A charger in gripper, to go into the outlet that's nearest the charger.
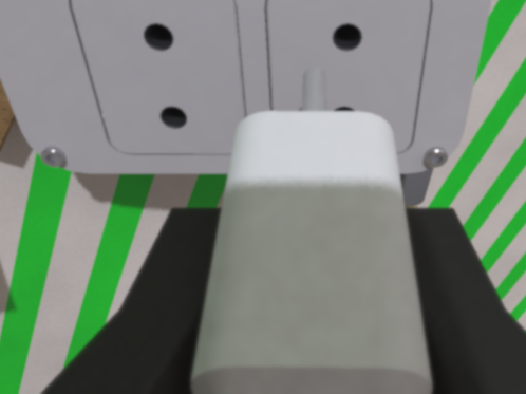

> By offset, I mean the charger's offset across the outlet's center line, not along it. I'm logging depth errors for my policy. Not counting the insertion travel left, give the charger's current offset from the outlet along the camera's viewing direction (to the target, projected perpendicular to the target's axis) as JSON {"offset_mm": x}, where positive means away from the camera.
{"offset_mm": 2.5}
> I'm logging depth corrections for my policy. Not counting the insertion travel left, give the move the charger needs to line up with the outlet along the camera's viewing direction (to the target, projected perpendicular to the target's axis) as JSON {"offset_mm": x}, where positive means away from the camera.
{"offset_mm": -2.5}
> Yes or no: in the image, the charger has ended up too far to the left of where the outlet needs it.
Yes
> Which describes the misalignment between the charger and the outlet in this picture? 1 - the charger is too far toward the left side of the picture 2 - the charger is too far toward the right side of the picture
1
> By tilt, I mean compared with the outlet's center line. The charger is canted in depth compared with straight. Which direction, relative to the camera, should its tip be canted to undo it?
Away from the camera
